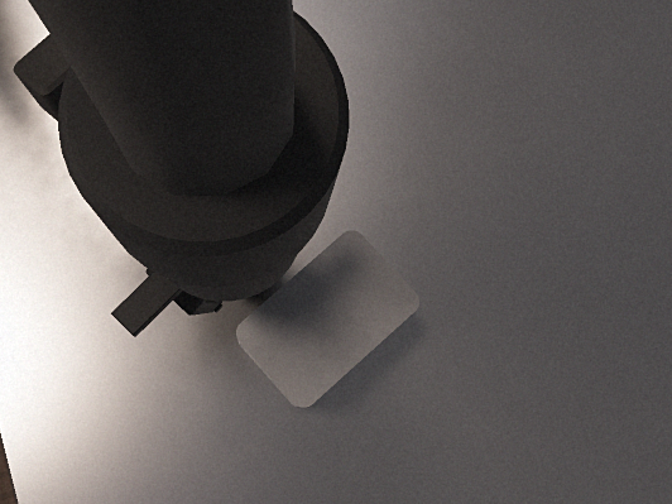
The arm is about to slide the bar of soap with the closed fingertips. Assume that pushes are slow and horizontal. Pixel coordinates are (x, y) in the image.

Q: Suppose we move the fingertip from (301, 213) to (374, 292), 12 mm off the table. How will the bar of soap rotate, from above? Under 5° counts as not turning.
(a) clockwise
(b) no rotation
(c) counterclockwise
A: a
